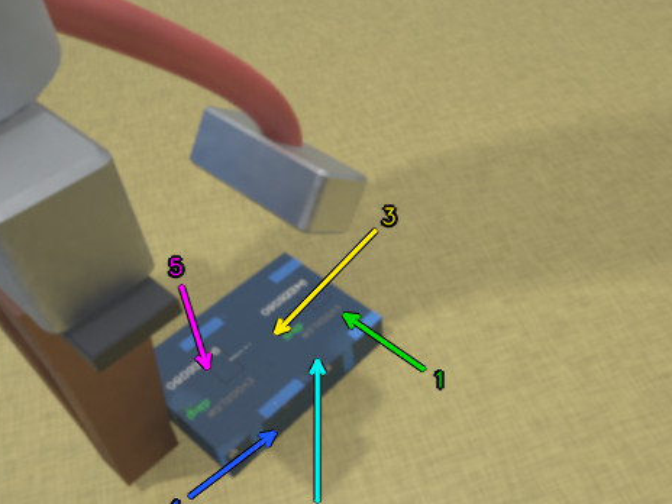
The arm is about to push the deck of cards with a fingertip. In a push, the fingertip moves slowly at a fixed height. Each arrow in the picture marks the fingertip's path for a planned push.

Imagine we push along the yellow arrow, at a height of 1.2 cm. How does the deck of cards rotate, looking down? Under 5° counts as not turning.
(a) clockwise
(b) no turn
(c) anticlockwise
b
